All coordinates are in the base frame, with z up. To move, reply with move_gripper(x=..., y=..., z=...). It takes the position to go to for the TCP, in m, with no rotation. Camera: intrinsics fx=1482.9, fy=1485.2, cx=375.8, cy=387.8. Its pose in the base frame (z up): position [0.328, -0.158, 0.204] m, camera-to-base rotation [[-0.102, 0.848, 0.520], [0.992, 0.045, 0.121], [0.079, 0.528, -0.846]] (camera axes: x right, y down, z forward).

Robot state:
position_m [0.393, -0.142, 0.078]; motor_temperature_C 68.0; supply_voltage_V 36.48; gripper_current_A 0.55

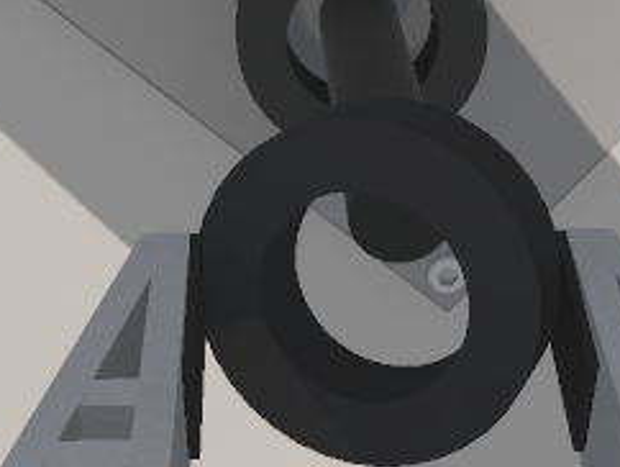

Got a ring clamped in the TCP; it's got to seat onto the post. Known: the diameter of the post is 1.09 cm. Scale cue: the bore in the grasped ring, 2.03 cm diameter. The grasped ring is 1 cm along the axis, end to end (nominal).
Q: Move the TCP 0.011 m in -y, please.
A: move_gripper(x=0.393, y=-0.153, z=0.078)
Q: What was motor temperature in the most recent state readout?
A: 68.0 C
